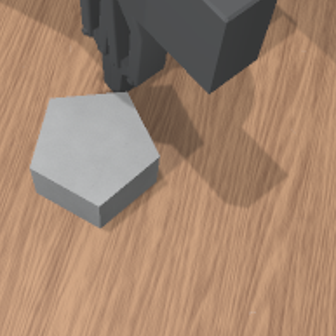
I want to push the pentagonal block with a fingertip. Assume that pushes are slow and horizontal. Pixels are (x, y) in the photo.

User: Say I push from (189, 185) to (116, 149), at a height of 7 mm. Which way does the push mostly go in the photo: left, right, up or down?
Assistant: left

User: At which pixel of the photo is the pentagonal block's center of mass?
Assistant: (94, 156)

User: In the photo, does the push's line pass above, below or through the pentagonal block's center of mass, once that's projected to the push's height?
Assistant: Above it

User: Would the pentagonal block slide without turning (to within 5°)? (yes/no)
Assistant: no
